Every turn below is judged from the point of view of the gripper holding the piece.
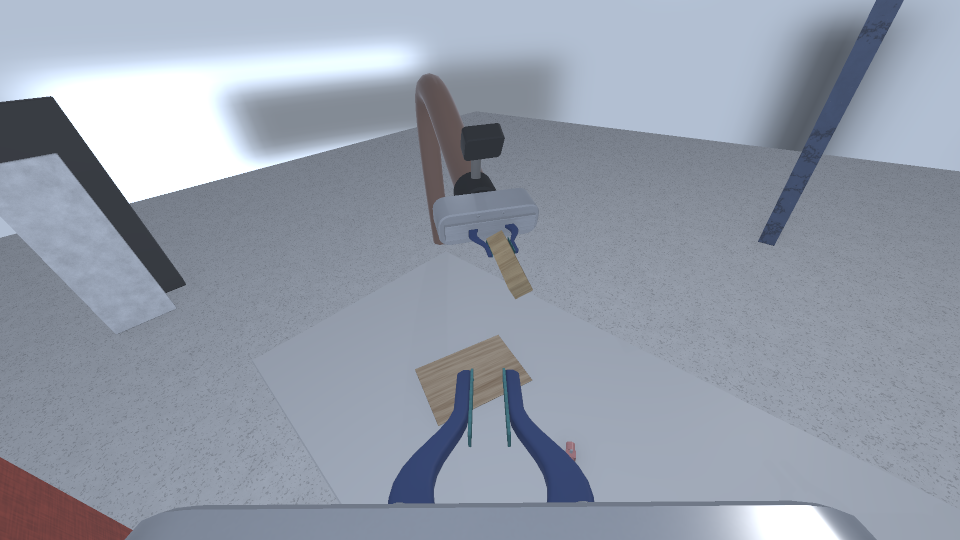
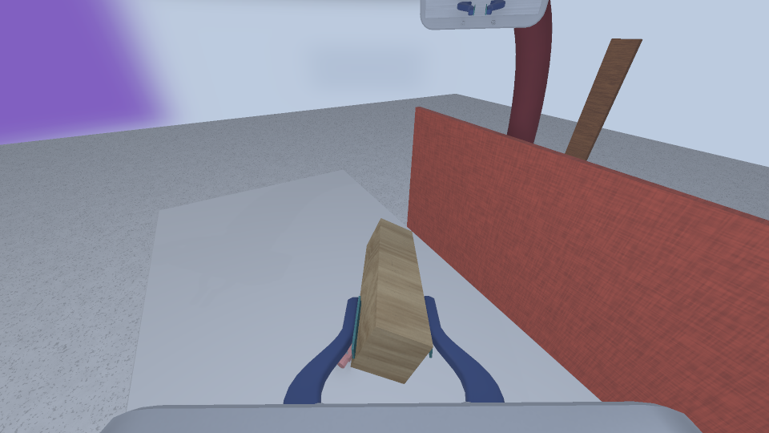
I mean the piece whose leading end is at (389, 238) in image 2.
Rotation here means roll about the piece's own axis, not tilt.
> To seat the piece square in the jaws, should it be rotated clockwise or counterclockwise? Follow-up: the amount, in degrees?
counterclockwise, 27 degrees
